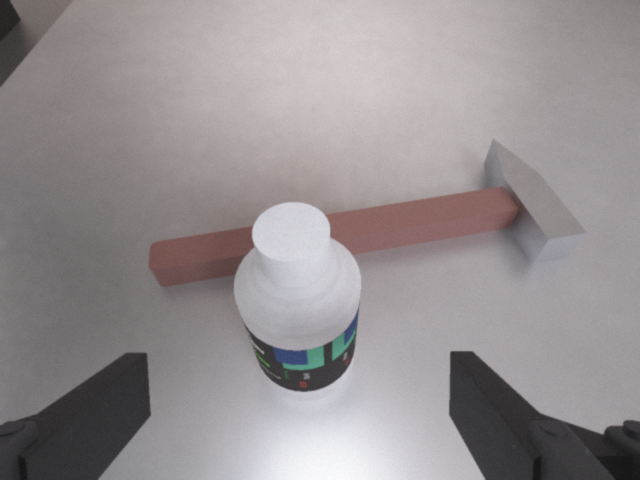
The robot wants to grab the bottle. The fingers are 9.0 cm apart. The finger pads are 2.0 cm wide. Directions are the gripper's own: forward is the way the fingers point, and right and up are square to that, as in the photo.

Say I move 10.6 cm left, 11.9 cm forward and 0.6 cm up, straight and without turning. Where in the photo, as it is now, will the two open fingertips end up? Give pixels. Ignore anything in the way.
(62, 284) and (210, 283)

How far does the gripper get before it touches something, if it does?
About 4.9 cm
